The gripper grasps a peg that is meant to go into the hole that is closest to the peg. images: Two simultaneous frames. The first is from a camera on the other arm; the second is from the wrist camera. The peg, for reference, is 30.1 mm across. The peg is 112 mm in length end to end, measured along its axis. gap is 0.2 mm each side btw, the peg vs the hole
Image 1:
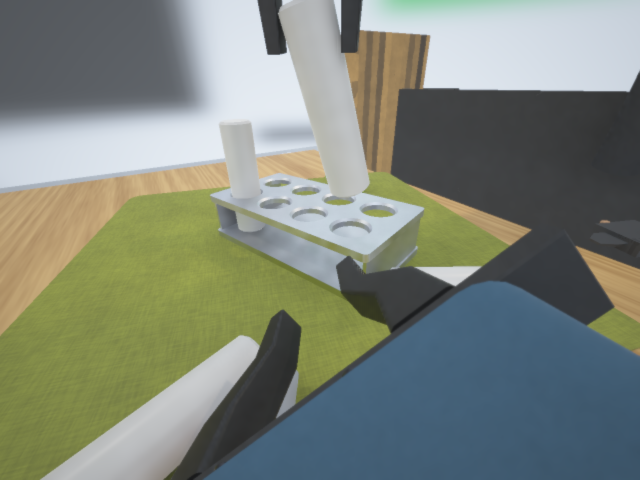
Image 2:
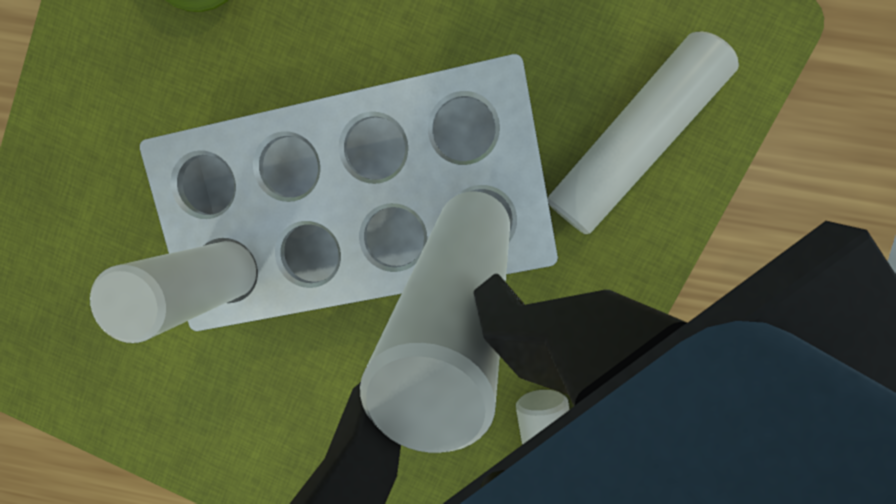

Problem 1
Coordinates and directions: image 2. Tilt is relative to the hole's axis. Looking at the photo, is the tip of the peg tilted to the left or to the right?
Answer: To the right.
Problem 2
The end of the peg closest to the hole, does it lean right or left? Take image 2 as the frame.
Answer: It leans right.
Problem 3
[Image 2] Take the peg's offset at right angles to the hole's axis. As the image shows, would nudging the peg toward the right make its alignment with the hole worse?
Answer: No
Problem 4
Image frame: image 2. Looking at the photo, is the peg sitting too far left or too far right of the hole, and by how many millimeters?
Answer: Too far left, 3 mm
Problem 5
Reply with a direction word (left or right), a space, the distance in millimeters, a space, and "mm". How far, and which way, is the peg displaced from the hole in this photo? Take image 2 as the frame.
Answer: left 3 mm
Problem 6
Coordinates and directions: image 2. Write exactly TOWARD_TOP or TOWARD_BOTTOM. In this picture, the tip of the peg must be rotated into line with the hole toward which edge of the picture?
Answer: TOWARD_BOTTOM
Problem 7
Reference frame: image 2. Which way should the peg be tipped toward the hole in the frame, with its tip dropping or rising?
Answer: dropping
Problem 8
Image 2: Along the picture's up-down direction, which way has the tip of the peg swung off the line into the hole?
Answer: Upward
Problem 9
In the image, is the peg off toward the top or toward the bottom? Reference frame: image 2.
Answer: Top
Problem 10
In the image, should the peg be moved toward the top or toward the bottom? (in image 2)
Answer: Bottom
